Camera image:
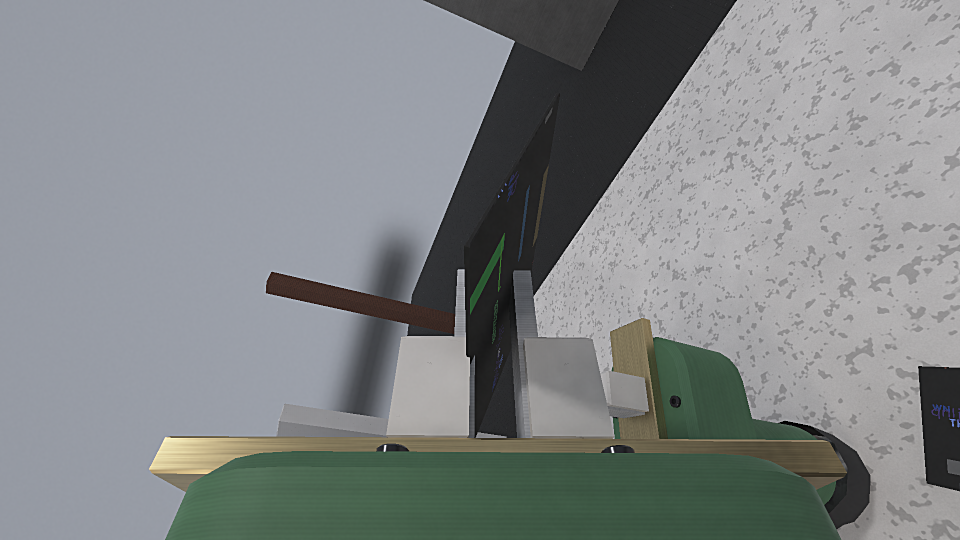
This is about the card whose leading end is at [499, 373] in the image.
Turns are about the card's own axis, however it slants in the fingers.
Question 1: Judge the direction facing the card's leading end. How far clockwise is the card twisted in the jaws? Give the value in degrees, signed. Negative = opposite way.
-21.7

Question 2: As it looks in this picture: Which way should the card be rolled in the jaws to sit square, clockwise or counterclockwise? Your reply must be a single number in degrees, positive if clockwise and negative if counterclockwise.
-21.7

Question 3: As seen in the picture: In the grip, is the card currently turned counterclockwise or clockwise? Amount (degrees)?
21.7 degrees clockwise

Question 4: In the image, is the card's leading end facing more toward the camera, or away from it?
away

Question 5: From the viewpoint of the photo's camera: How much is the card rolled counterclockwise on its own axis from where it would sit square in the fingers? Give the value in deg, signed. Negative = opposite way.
-21.7
